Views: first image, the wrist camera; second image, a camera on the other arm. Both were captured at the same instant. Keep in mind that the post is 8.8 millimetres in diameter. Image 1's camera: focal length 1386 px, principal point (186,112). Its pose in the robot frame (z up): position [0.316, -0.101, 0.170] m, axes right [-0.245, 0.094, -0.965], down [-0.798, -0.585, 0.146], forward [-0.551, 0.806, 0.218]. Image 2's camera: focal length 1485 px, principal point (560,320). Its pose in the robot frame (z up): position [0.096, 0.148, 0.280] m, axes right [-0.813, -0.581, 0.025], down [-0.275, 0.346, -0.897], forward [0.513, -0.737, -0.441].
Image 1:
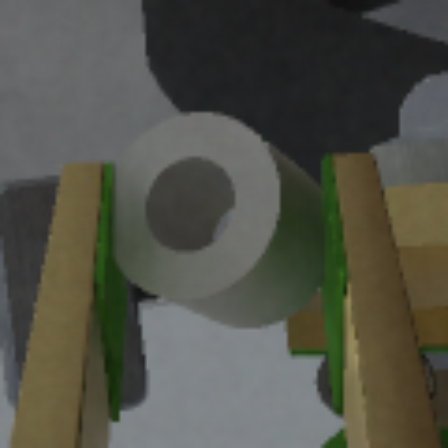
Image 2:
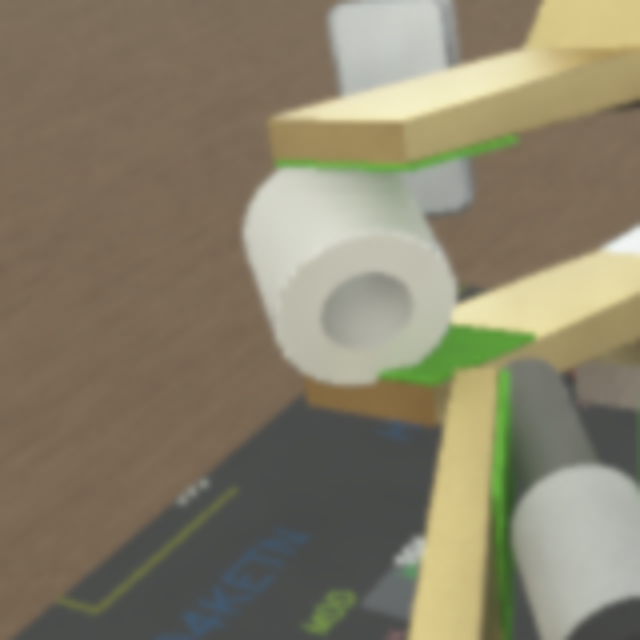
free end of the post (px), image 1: (349,381)
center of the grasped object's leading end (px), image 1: (253,242)
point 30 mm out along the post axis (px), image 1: (317,380)
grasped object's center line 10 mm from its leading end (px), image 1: (222,223)
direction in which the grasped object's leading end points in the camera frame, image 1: [0.41, 0.30, 0.86]
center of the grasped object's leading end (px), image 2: (367,311)
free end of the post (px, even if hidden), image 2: (524,384)
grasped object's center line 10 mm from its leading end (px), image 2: (348,266)
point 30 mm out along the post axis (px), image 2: (484,286)
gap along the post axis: 3.1 mm
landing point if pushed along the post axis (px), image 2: (369,323)
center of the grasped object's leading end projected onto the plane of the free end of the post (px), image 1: (257,244)
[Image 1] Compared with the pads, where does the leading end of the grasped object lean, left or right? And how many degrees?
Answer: 22 deg right
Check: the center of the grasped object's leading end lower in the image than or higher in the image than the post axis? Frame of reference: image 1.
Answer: higher
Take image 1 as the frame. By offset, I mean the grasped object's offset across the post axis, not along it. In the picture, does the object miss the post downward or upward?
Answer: It misses upward in the picture.
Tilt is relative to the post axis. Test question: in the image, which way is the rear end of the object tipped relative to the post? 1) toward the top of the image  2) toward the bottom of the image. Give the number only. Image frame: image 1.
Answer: 1
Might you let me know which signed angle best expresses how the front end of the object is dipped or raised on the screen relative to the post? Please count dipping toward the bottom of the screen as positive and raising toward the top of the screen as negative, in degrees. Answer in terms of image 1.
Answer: +7°
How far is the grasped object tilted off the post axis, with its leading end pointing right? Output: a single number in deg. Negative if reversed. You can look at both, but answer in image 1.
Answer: 11
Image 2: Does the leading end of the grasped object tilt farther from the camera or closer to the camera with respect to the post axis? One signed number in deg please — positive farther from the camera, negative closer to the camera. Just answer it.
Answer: 13
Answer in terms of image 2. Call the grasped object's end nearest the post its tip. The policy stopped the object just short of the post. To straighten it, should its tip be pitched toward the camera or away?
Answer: Its tip should be pitched toward the camera.
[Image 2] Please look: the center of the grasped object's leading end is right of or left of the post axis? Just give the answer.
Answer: left
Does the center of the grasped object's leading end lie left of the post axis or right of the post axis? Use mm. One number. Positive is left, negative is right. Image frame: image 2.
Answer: 15.3
